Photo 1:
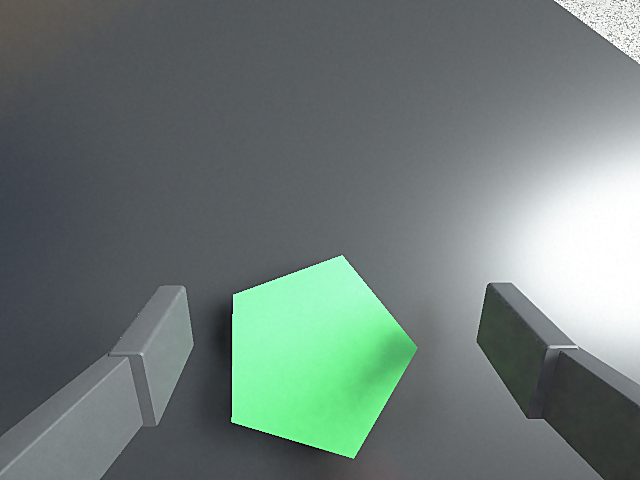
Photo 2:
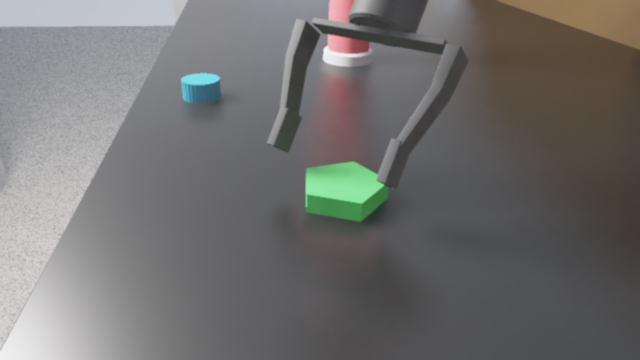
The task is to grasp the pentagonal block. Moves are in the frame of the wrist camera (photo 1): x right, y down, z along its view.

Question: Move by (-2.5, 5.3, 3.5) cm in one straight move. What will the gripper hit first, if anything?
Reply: The table
